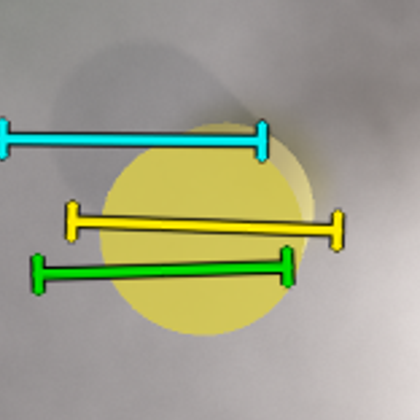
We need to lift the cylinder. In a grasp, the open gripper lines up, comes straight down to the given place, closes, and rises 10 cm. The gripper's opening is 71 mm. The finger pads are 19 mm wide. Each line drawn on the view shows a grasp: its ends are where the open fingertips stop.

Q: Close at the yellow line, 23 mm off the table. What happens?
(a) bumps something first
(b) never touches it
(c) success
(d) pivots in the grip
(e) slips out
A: c
